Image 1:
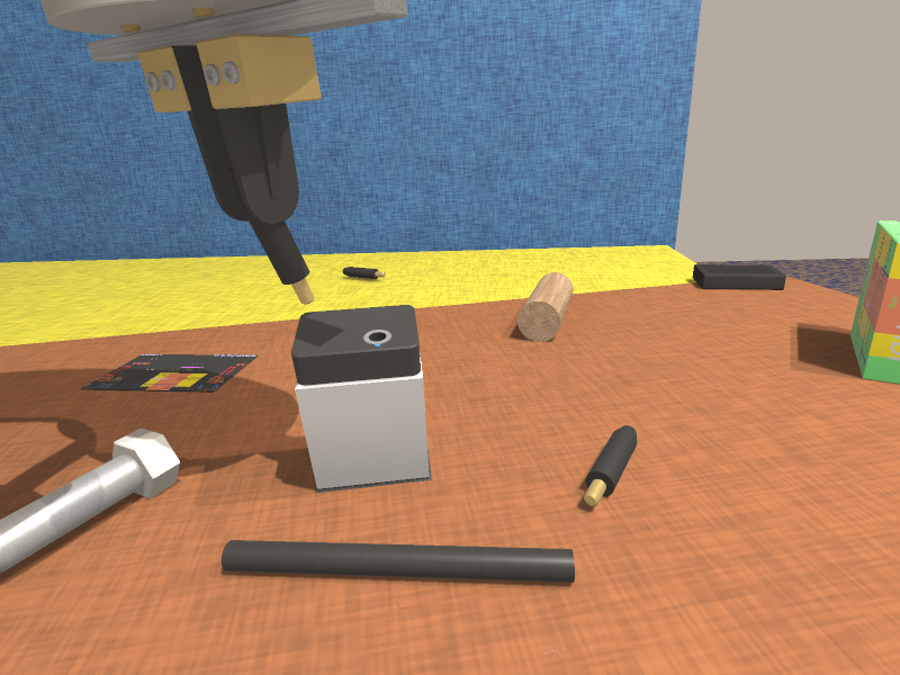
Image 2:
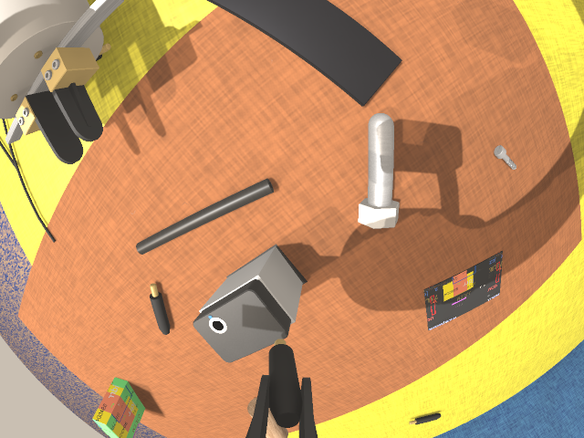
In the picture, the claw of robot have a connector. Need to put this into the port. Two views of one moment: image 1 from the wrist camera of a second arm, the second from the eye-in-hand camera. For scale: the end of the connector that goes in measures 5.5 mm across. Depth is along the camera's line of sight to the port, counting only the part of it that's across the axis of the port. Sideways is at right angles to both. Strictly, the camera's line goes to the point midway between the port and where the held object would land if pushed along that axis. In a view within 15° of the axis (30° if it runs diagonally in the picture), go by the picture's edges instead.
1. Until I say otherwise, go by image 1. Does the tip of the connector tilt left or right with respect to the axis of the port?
Right
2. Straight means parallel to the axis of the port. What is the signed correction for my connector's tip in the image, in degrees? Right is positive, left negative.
-15°
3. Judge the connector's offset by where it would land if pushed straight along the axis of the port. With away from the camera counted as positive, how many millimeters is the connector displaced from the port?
24.0 mm
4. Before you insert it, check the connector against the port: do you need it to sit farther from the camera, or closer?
Closer
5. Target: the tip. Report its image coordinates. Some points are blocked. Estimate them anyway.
(308, 301)
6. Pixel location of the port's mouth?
(377, 336)
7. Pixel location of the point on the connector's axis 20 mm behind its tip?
(284, 255)
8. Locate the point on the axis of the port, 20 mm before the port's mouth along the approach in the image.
(371, 285)
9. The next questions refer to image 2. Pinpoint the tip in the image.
(280, 343)
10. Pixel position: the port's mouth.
(217, 325)
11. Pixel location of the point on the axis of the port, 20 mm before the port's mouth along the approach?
(202, 348)
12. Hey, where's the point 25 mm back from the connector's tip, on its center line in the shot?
(282, 371)
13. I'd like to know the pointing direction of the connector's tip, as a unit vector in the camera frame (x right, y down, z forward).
[-0.08, -0.02, 1.00]
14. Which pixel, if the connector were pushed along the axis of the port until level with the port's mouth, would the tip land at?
(281, 336)
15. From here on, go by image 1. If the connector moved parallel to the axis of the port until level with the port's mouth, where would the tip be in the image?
(310, 313)
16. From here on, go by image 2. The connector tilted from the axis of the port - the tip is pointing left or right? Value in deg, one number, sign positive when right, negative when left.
-6
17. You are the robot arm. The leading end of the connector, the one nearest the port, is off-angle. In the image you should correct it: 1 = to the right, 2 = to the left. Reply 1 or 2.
1
